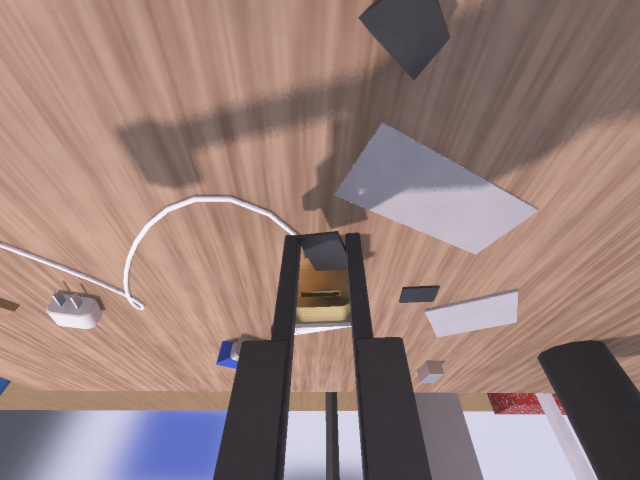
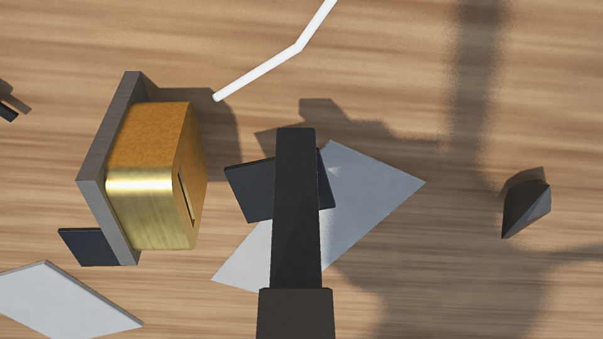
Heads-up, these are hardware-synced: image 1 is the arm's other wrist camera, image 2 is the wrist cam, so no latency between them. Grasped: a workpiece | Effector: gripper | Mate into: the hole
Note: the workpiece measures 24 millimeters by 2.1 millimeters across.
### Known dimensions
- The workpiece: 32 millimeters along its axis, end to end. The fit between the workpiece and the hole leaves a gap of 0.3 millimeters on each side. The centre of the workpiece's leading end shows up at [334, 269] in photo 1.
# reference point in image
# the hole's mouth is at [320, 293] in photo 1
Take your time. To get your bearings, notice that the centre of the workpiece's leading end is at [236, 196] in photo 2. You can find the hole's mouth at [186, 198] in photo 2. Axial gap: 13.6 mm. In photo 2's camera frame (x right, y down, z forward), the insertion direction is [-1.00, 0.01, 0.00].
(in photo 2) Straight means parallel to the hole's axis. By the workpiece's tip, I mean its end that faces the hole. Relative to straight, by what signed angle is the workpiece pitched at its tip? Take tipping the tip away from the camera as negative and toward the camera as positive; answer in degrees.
-11°
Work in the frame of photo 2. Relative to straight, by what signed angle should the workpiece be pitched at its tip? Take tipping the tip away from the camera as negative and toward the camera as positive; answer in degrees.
+11°
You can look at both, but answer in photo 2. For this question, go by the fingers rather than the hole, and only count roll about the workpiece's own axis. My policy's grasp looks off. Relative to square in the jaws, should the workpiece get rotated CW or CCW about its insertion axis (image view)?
CCW
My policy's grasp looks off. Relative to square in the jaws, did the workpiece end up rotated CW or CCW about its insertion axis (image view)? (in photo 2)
CW
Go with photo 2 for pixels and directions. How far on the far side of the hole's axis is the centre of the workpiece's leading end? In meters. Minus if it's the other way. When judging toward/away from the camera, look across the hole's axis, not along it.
0.0129
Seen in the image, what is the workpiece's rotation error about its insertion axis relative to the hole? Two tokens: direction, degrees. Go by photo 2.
clockwise 11
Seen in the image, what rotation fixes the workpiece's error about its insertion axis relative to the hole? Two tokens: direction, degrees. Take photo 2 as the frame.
anticlockwise 11
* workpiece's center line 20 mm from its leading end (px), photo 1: [323, 248]
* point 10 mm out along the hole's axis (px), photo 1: [319, 285]
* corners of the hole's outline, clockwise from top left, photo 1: [301, 292], [339, 291], [339, 295], [300, 296]
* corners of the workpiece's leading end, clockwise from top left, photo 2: [224, 167], [248, 219], [247, 223], [223, 170]
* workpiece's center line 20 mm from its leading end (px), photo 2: [292, 185]
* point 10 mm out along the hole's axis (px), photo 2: [218, 198]
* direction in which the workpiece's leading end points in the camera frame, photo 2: [-0.96, 0.20, 0.18]
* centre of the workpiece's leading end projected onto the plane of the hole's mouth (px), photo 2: [196, 196]
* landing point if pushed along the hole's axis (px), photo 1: [334, 281]
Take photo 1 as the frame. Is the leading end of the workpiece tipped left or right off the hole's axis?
right
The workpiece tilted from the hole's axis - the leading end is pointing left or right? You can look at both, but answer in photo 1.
right
